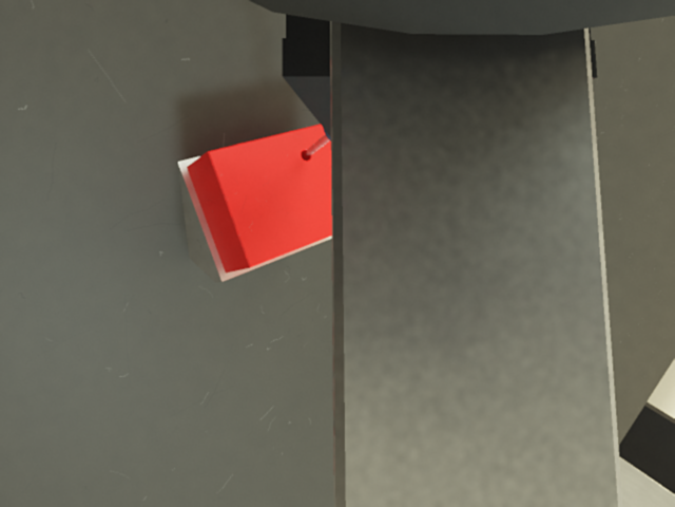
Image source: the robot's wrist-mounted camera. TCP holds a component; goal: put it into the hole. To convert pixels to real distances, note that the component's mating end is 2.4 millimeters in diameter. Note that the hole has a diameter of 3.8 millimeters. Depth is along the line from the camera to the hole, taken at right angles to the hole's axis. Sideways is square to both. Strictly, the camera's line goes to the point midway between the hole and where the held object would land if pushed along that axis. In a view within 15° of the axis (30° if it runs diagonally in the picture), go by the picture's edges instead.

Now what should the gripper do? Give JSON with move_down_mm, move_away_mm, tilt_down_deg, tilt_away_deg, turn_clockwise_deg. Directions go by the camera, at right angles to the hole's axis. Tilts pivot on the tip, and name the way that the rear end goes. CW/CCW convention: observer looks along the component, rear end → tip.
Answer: {"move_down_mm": 0.2, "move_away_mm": 0.5, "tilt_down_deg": 5, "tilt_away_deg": 9, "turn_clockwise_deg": 0}
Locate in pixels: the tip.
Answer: (306, 154)
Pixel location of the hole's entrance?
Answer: (306, 155)
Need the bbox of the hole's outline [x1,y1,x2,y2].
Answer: [301, 149, 311, 160]
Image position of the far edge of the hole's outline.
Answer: (310, 153)
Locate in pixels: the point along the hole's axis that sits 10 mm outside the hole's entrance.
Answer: (322, 147)
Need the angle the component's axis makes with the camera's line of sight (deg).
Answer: 26°
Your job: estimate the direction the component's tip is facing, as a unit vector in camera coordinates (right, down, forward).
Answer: [-0.39, 0.11, 0.91]
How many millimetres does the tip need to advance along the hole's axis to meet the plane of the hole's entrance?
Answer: 1 mm
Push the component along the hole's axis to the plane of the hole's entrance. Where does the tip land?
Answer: (304, 155)
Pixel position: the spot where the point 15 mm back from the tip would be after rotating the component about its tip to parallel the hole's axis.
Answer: (331, 141)
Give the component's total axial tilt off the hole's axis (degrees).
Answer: 11°
